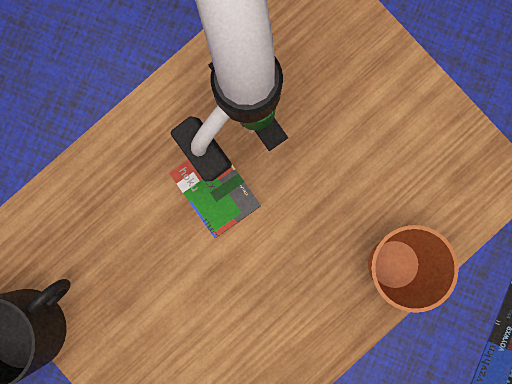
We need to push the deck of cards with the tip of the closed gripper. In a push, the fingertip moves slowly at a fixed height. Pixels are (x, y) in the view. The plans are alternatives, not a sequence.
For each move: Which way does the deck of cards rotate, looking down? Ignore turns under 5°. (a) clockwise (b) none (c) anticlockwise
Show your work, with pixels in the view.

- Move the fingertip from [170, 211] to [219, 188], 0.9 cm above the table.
Center of mass: [215, 189]
The line of the push goes through the center of mass.
That leaves almost no lever to turn it.
Answer: b

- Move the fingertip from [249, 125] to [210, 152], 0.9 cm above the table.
Center of mass: [215, 189]
Looking along the push, its line passes 3.5 cm right of the center of mass.
Pushing on the right turns it counterclockwise.
Answer: c

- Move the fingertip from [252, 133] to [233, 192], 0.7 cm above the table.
Center of mass: [215, 189]
Looking along the push, its line passes 1.8 cm left of the center of mass.
Pushing on the left turns it clockwise.
Answer: a
